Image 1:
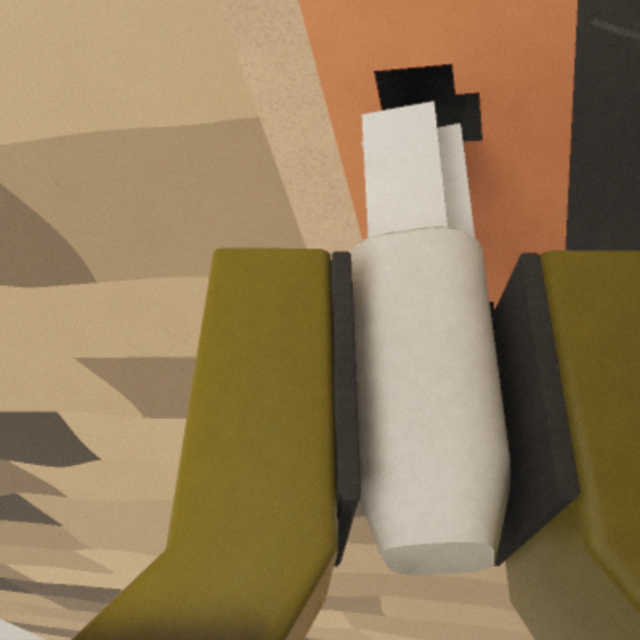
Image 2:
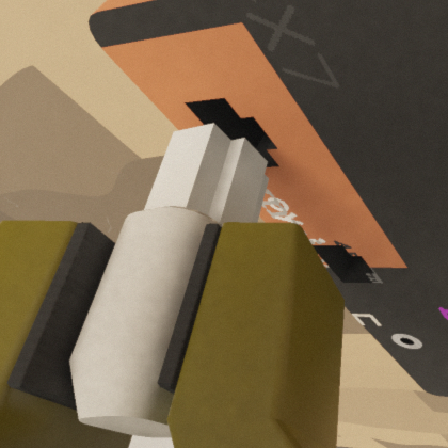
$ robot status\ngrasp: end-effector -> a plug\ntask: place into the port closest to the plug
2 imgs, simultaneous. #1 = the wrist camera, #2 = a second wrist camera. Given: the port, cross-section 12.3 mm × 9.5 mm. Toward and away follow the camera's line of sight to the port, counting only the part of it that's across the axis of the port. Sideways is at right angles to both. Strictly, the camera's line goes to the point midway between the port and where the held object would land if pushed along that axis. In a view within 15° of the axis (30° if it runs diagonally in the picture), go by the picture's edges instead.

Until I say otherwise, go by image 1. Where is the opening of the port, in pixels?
x=420, y=121
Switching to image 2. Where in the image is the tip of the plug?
x=224, y=155
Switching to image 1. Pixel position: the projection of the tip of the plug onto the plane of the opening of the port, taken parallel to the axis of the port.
x=408, y=132
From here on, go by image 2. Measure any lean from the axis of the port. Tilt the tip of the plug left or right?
Right
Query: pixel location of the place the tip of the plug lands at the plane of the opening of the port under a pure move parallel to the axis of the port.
x=232, y=143
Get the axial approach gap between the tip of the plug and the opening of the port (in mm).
2.6 mm
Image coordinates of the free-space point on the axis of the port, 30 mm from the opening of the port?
x=118, y=307
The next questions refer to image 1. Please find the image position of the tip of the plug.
x=404, y=150
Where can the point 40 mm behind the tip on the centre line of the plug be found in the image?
x=438, y=554
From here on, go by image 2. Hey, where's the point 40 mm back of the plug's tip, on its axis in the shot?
x=140, y=424
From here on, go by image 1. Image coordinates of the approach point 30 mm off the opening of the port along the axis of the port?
x=377, y=378
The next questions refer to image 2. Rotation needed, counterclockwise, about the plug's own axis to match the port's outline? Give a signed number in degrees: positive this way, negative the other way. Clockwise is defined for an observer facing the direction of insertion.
1
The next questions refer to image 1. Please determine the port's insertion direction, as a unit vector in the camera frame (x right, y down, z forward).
[0.19, -0.85, 0.50]
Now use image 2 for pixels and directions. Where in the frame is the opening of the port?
x=234, y=136
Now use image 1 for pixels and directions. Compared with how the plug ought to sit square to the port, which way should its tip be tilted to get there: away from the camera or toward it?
Away from the camera
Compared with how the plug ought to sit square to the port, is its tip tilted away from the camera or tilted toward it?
Toward it
